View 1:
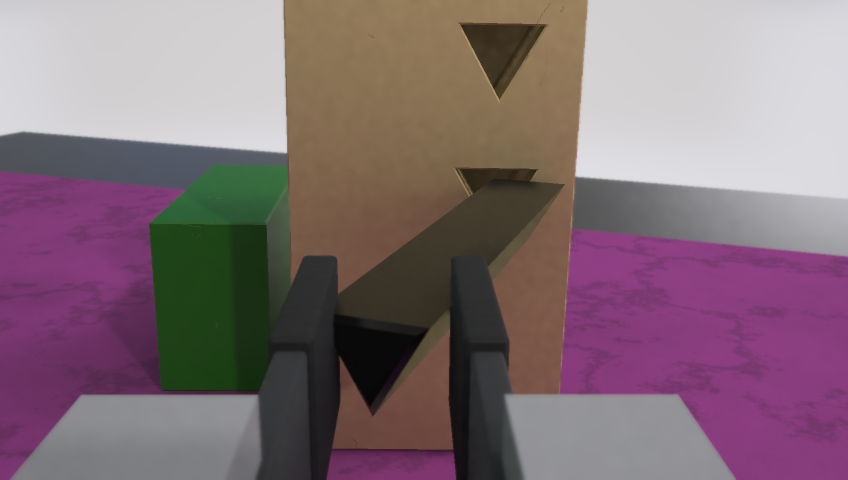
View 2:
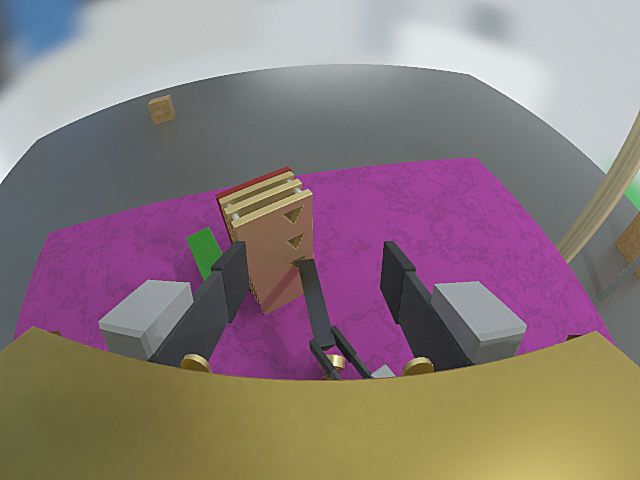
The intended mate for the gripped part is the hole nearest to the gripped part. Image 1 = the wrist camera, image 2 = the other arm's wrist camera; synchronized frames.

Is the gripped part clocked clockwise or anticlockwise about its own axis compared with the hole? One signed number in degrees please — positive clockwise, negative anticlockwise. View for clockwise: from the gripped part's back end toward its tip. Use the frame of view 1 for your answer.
-1

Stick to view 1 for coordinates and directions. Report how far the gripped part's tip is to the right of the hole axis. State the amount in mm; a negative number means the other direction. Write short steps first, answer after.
Tip at [529, 200], hole at [495, 192]
Gap along the axis ≈ 2.5 mm
Pushed straight in, it lands at [527, 198]
Its miss has a component of 32.4 px to the right
Scale that way ≈ 4.44 px/mm
Offset = 32.4 / 4.44 = 7.3 mm
Final answer: 7.3

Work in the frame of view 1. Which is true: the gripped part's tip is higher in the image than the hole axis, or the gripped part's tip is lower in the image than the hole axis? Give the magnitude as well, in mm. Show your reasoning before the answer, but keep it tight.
Tip at [529, 200], hole at [495, 192]
Gap along the axis ≈ 2.5 mm
Pushed straight in, it lands at [527, 198]
Its miss has a component of 5.3 px toward the bottom of the picture
Scale that way ≈ 4.34 px/mm
Offset = 5.3 / 4.34 = 1.2 mm
Final answer: 1.2 mm lower

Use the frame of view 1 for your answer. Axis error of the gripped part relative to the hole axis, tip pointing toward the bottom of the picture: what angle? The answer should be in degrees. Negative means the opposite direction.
-1

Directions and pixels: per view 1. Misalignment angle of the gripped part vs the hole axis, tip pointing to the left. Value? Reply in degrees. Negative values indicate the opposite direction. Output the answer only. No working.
-21

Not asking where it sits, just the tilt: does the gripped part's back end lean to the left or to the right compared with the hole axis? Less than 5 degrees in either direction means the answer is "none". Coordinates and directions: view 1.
left
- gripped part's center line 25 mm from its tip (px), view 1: [498, 229]
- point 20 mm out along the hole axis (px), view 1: [505, 214]
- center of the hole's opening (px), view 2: [297, 262]
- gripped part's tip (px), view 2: [305, 261]
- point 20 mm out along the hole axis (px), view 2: [308, 277]
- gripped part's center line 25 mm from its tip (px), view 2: [310, 284]
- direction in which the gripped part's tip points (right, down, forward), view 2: [-0.22, -0.75, 0.62]
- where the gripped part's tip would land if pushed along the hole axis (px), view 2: [304, 260]

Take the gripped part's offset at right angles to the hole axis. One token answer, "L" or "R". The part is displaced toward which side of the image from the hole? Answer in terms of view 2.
R

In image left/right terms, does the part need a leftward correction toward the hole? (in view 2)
Yes
